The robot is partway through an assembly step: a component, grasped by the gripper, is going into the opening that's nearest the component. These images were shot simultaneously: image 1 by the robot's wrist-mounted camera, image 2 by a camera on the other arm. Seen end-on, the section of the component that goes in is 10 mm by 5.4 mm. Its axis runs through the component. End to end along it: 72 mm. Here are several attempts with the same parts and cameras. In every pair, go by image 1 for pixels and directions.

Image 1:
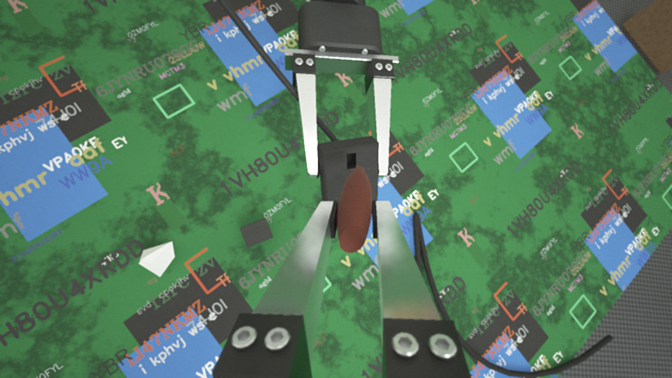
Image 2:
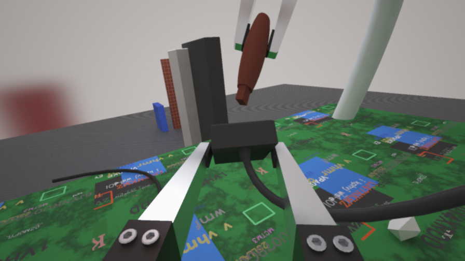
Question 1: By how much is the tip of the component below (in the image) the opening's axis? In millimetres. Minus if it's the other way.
0.1
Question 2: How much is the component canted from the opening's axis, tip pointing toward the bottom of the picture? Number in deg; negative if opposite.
3.6
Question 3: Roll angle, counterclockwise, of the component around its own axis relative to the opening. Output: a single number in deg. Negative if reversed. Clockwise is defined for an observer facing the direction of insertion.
-23.9
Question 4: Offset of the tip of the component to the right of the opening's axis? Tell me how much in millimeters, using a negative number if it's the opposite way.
-2.0
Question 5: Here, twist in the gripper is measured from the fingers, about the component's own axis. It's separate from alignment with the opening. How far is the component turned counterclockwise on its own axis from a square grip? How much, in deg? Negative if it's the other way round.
-23.9
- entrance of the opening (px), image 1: (351, 161)
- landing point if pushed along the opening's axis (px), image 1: (348, 161)

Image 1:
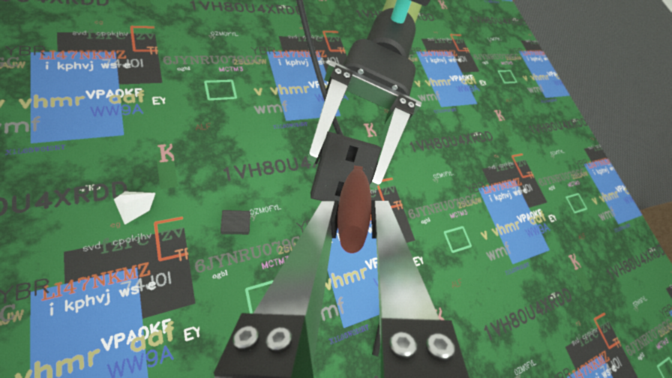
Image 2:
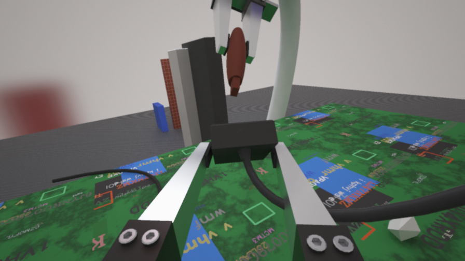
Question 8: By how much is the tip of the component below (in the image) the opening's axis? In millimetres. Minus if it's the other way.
6.9
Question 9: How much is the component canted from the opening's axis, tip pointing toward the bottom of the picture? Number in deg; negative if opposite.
-9.4
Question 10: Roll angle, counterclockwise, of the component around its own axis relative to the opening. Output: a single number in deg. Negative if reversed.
10.2
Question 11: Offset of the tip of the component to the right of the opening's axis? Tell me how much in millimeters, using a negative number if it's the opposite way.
-1.3
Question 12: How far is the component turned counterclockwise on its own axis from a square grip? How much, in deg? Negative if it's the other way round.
-9.3
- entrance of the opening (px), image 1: (351, 153)
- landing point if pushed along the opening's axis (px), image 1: (350, 163)

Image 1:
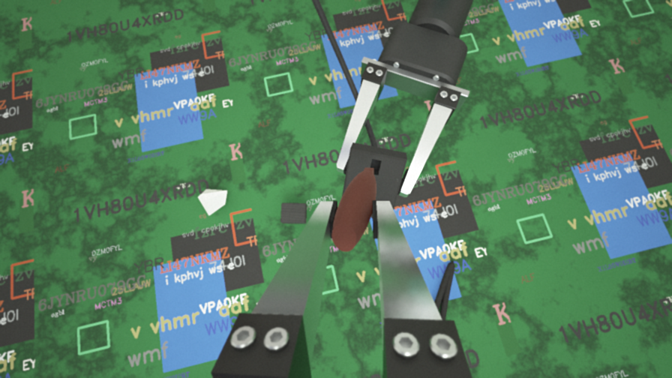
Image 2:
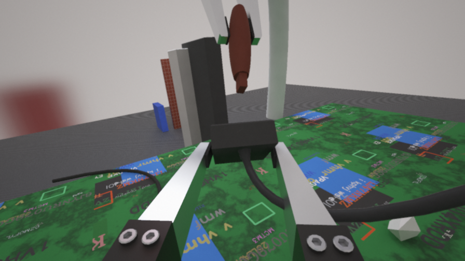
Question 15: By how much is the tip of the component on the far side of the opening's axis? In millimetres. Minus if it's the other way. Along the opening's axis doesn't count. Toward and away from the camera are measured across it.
-4.1
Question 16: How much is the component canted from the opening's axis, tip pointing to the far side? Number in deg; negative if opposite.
0.1
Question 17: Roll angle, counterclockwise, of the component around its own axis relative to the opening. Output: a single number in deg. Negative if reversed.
11.7
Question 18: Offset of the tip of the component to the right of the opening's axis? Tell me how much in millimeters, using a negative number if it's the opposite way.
-2.8
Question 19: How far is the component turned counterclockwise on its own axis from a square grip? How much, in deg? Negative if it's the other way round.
-0.1
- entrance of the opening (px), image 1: (375, 167)
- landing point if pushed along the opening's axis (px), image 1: (372, 161)

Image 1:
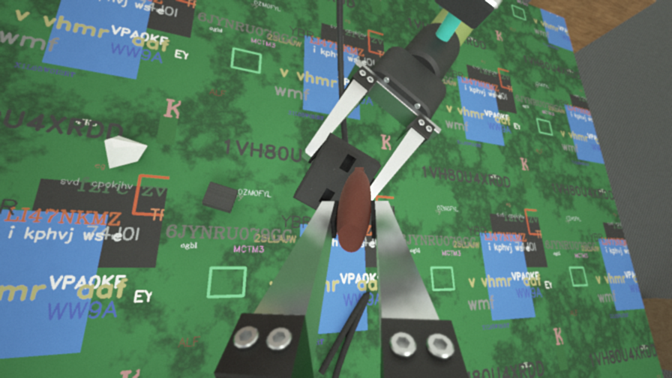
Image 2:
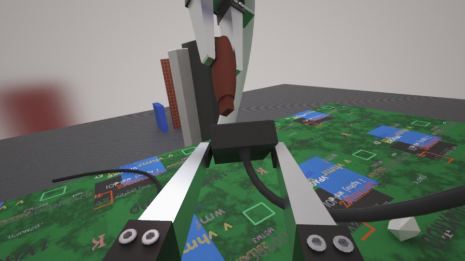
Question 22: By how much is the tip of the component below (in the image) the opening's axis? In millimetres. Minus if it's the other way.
4.5
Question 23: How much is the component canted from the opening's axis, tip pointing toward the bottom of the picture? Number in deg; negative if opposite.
-7.1
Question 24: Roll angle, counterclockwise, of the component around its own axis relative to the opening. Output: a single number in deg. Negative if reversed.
33.8
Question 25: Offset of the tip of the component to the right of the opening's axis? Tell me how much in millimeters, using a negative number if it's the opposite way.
7.3
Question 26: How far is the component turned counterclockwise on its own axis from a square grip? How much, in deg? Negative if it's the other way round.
0.2
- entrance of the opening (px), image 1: (347, 163)
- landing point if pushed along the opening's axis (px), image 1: (358, 169)

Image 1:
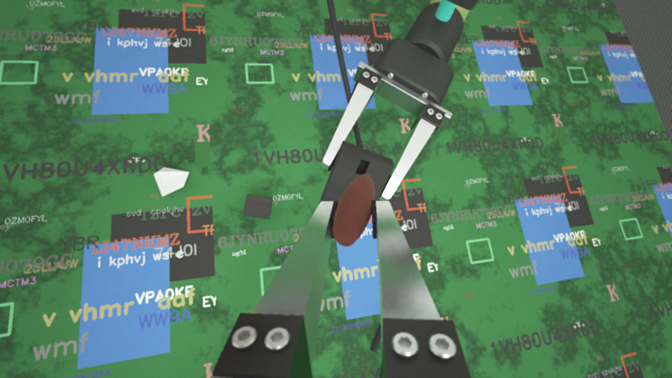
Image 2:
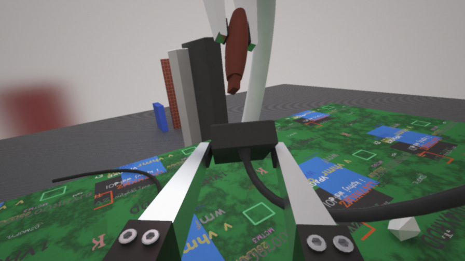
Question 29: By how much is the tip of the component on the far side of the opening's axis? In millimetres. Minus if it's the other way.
0.6
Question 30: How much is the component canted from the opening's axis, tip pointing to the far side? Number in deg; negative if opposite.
4.1
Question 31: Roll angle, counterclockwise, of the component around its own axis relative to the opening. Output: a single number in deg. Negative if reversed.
23.2
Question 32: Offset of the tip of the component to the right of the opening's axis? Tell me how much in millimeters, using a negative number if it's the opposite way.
2.5
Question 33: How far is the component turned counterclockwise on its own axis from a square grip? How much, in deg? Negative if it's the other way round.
-0.1
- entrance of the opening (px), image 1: (362, 167)
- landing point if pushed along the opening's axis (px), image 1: (366, 168)

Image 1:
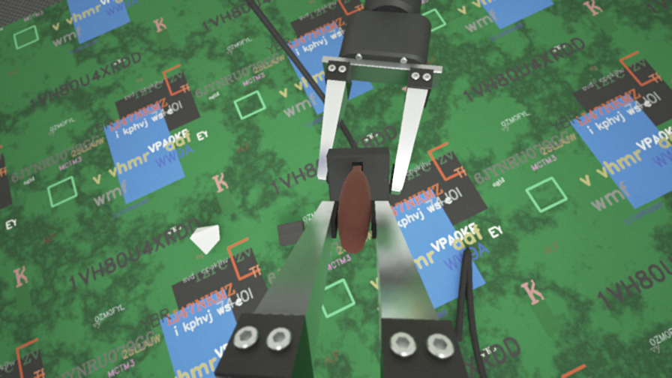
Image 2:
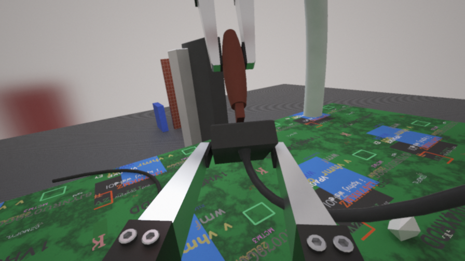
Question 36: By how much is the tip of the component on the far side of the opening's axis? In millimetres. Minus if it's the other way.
0.0
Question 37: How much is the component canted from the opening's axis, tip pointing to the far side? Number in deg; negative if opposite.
0.0
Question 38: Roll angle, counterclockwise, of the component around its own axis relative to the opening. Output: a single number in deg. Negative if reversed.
0.0
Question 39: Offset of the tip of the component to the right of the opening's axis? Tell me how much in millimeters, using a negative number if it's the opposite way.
0.0
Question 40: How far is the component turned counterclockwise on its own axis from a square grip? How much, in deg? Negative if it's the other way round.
0.0
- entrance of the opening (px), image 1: (357, 170)
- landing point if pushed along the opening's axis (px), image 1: (357, 170)
